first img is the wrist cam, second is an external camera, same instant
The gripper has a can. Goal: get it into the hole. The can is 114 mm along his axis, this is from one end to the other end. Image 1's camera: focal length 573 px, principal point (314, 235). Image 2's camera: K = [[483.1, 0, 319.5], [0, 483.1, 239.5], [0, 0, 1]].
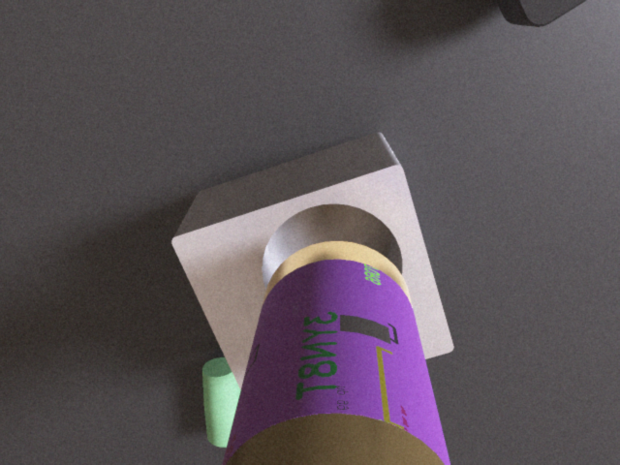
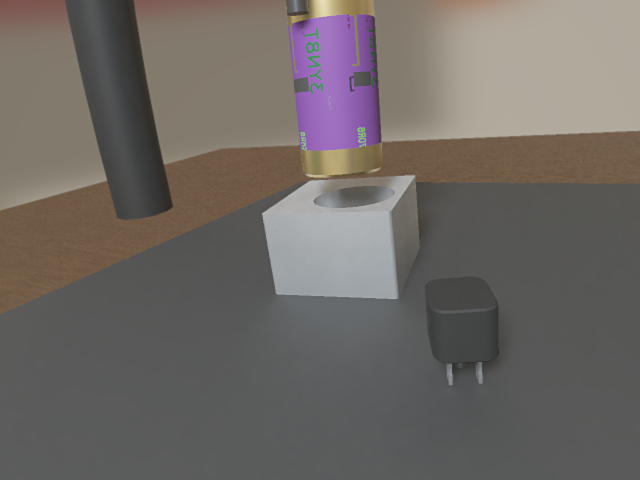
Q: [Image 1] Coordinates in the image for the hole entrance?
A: (332, 270)

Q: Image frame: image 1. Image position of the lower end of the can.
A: (336, 305)

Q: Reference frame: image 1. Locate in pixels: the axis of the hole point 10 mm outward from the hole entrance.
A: (333, 282)

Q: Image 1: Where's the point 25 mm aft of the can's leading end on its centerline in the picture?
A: (336, 343)

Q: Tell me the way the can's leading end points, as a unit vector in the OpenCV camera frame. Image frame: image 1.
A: [0.04, -0.38, 0.92]

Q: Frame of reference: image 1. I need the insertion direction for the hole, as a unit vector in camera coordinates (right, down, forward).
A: [-0.02, -0.38, 0.93]

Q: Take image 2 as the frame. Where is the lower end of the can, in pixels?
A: (342, 171)

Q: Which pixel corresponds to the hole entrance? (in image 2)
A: (353, 196)

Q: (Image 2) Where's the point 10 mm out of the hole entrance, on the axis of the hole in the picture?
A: (352, 181)

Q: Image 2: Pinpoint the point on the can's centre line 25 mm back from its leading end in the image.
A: (339, 132)

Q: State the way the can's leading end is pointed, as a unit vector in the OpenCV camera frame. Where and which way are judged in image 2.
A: [0.09, 0.96, 0.28]

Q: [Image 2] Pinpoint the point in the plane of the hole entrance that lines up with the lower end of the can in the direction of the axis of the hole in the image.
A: (345, 196)

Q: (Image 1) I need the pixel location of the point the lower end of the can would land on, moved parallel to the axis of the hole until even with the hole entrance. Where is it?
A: (334, 284)

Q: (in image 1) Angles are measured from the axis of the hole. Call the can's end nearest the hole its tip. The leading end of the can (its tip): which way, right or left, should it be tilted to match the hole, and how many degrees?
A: Left, 3°

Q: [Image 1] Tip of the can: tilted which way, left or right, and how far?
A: 3° to the right

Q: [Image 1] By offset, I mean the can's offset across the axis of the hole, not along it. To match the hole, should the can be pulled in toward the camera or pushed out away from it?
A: Pulled in

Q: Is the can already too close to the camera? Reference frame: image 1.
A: No

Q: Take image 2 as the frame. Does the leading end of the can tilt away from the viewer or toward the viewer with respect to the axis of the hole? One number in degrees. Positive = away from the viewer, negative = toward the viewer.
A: -3

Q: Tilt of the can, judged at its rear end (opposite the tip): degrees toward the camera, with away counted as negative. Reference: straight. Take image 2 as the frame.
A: -3°
